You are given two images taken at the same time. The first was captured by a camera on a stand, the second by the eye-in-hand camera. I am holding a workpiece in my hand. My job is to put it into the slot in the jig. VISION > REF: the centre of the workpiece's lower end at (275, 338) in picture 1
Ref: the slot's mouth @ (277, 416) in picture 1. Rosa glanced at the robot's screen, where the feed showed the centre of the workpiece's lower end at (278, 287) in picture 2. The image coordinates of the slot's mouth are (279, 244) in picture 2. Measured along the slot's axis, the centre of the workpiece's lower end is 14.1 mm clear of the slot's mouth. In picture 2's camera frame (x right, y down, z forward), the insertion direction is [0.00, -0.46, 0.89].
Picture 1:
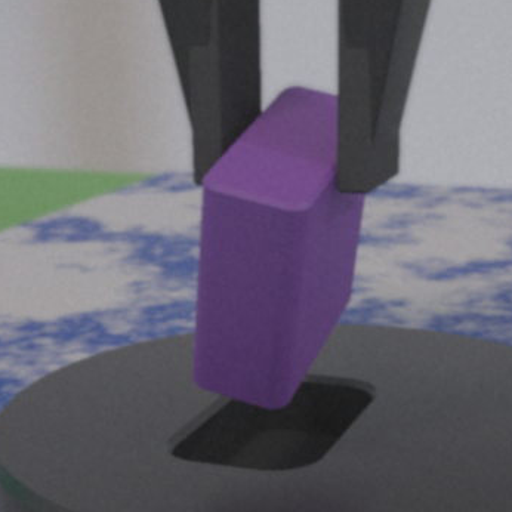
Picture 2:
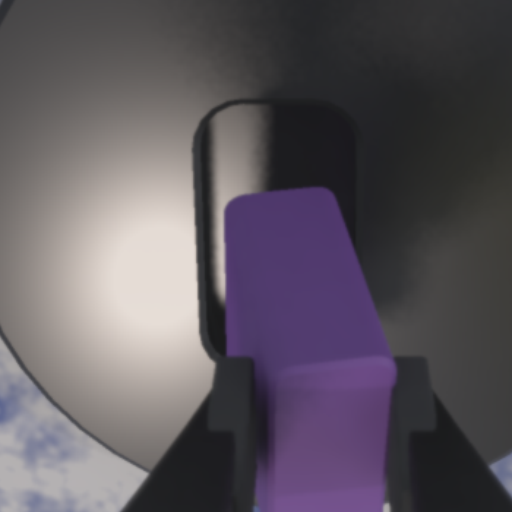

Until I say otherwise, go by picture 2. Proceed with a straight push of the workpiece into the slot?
Not yet. Swing the workpiece's tail end 13 deg to the left and 16 deg toward the viewer, pivoting on its leading end. Then slide it straight in.
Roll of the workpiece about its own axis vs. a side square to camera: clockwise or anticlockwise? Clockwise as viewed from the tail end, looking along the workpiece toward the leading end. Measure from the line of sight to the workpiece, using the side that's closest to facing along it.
clockwise
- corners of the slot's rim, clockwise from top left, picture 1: (157, 454), (258, 370), (381, 383), (301, 472)
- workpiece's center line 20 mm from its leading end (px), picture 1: (285, 236)
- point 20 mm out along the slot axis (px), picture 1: (276, 302)
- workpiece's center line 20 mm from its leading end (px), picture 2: (304, 378)
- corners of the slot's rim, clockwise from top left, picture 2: (198, 106), (358, 106), (353, 370), (207, 369)
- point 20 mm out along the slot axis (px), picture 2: (275, 295)
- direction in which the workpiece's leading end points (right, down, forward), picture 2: [-0.21, -0.68, 0.70]
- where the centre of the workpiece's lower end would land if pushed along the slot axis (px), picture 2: (280, 252)
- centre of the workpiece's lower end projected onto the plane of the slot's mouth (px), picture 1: (276, 418)
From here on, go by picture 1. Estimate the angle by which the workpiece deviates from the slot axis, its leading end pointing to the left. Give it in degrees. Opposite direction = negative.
+5
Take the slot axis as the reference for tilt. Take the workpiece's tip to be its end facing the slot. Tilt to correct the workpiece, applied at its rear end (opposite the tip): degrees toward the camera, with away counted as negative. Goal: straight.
-20°
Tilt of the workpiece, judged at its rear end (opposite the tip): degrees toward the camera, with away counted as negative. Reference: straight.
20°
